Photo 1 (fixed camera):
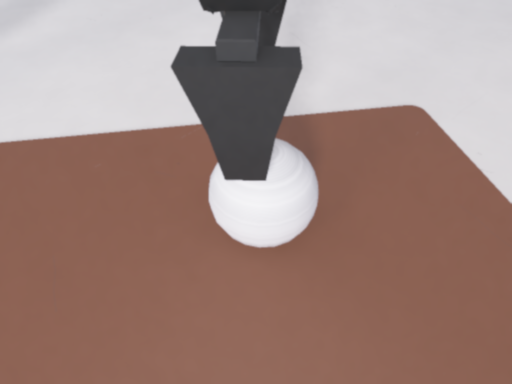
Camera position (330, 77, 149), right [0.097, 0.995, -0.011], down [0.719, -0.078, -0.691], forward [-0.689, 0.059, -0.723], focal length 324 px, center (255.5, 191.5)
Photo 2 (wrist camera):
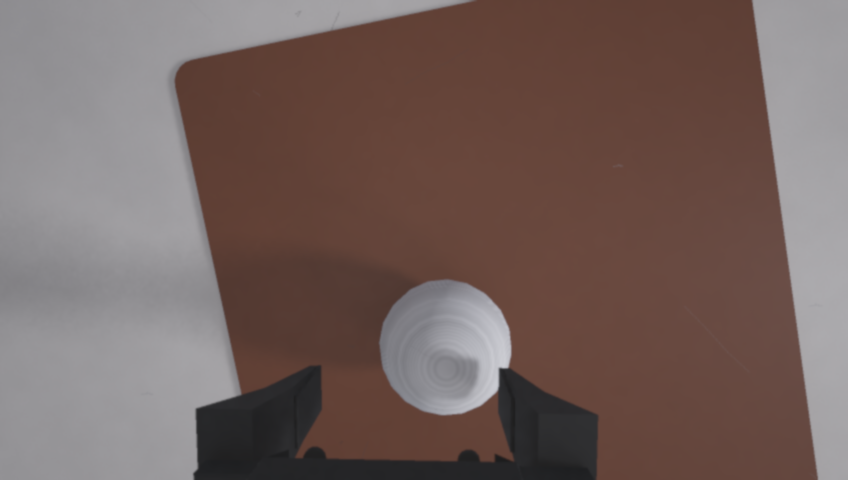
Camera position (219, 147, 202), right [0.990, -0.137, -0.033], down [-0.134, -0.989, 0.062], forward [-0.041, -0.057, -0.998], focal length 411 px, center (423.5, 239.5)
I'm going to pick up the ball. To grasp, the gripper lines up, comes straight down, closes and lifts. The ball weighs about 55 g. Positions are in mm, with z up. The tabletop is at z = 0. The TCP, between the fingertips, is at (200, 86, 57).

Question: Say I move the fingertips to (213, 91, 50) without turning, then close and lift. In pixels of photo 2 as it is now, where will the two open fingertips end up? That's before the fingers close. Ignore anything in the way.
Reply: (357, 361) and (526, 363)

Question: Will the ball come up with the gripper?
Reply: No
